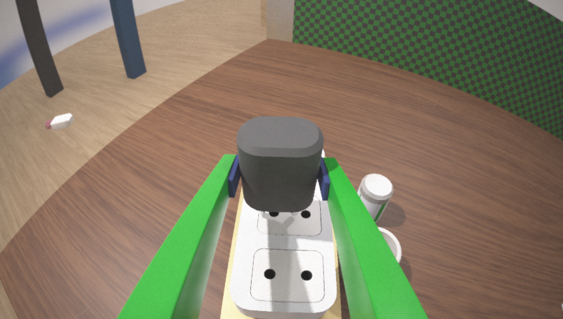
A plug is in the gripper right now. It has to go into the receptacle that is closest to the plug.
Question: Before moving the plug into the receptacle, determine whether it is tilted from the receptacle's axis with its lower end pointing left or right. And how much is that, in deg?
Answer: 0 deg
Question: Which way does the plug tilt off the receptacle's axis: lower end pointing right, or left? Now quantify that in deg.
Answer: 0 deg
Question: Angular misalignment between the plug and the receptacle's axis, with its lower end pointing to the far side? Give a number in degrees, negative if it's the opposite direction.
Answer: 0
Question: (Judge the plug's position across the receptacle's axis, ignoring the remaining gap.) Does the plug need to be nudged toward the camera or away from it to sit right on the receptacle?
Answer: Away from it
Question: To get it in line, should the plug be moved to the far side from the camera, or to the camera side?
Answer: To the far side from the camera, 2.0 mm.
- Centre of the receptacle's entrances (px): (289, 213)
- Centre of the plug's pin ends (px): (278, 212)
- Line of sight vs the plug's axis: 34 deg
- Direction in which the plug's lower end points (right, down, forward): [-0.03, 0.72, 0.69]
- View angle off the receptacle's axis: 34 deg
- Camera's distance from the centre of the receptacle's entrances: 15.5 cm
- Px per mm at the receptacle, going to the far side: 1.4
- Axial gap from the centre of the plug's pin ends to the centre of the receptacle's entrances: 3.0 mm
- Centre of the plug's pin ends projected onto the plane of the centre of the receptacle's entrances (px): (277, 215)
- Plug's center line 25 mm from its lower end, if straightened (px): (278, 185)
